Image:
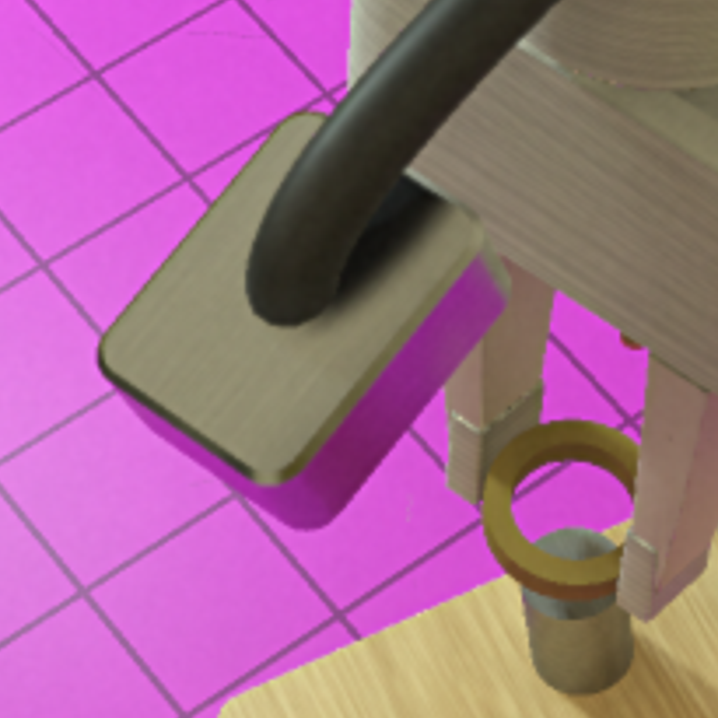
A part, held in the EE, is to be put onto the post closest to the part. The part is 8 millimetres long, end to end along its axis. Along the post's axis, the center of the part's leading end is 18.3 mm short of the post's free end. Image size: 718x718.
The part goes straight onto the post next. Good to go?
No. Tilt the part's top 7° left and 7° to the far side, pivoting on its bottom. Shift the part 1.3 mm left and 1.7 mm to the near side. Then guide it straight on.

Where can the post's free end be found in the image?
(572, 573)

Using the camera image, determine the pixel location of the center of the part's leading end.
(572, 518)

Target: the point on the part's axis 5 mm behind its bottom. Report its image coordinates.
(574, 508)

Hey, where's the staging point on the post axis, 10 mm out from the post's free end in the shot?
(569, 548)

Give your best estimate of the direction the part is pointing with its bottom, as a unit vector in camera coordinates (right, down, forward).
[-0.17, 0.40, 0.90]

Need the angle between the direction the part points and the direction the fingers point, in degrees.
16°

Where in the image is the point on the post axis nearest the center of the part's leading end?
(566, 526)

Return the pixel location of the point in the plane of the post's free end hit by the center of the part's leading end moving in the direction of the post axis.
(578, 565)
